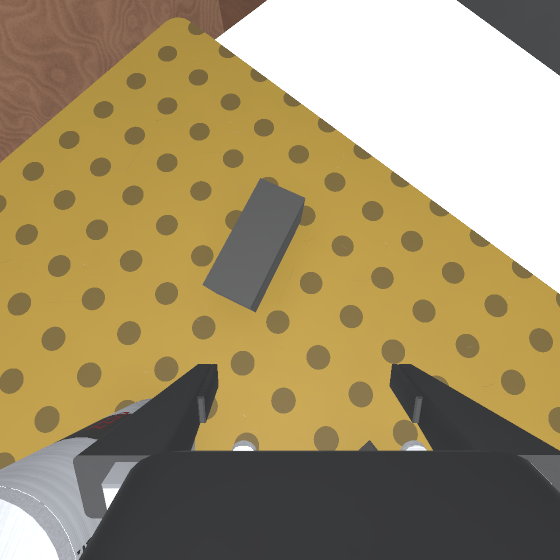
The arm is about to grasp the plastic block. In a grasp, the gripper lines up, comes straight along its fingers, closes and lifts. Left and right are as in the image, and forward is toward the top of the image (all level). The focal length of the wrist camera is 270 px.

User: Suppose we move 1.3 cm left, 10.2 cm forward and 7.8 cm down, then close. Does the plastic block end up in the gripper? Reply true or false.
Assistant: true

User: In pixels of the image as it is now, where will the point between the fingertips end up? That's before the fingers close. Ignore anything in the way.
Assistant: [274, 215]

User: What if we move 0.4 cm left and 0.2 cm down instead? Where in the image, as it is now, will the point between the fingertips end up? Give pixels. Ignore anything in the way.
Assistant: [293, 374]

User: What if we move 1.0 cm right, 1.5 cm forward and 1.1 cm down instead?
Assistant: [323, 335]
